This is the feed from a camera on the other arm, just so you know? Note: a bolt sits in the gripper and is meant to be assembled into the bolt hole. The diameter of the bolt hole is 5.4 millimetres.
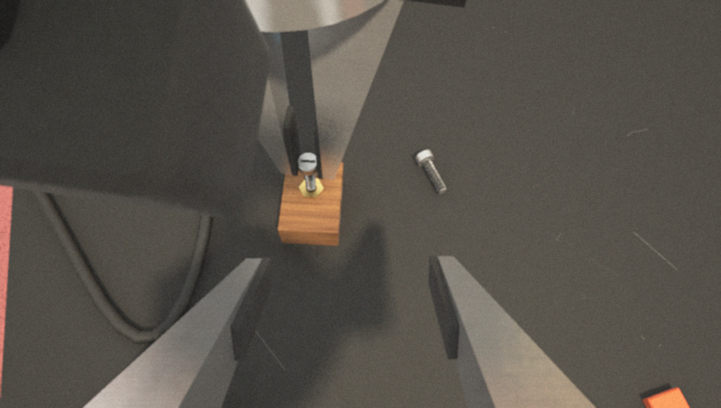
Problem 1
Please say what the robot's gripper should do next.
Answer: It's lined up and straight, so slide it straight in.
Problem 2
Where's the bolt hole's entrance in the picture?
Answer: [311, 187]
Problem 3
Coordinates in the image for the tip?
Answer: [311, 186]
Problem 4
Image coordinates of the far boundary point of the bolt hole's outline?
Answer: [310, 182]
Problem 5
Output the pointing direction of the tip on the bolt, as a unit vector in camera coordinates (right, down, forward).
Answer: [-0.04, 0.42, 0.91]
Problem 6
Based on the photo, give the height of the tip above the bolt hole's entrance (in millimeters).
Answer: 1.7 mm
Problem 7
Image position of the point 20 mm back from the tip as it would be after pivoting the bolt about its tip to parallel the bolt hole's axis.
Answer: [308, 165]
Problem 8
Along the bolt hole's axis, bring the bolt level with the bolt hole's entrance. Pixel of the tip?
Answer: [311, 187]
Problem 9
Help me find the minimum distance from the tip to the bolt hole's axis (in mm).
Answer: 0.0 mm
